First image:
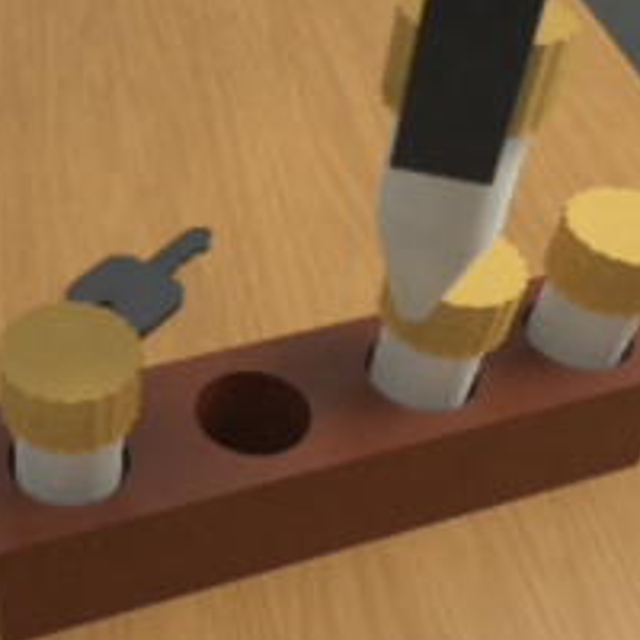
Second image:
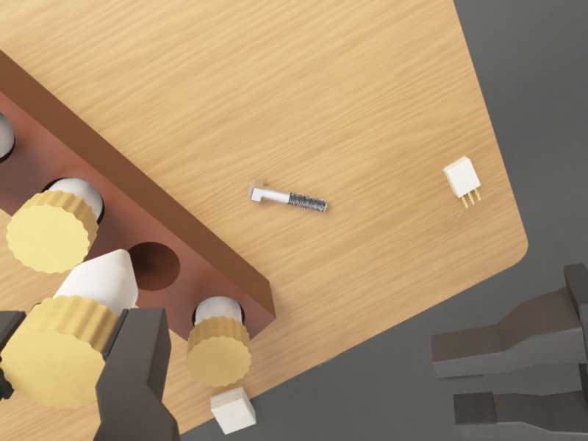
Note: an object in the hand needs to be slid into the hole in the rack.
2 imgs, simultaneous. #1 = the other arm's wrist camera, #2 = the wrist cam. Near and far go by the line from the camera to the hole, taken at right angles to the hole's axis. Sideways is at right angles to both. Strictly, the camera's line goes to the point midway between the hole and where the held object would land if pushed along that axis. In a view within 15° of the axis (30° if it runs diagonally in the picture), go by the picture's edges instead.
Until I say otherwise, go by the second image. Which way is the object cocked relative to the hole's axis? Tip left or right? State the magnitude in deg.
right, 6 degrees
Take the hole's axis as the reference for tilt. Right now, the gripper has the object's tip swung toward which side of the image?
Right
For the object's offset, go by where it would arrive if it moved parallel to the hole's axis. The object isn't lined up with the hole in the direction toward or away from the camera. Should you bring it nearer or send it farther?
Farther
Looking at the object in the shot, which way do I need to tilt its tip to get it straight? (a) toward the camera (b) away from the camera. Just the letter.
b
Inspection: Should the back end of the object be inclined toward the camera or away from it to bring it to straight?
The back end should be inclined 6° toward the camera.
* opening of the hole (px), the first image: (252, 412)
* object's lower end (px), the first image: (411, 313)
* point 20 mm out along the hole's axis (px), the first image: (268, 333)
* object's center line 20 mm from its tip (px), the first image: (439, 201)
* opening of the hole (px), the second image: (151, 266)
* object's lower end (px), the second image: (122, 255)
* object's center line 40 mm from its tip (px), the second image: (70, 347)
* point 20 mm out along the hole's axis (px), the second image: (144, 295)
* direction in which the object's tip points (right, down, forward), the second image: [-0.02, -0.46, 0.89]
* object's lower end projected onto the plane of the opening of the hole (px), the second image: (136, 215)
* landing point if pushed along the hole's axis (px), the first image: (370, 437)
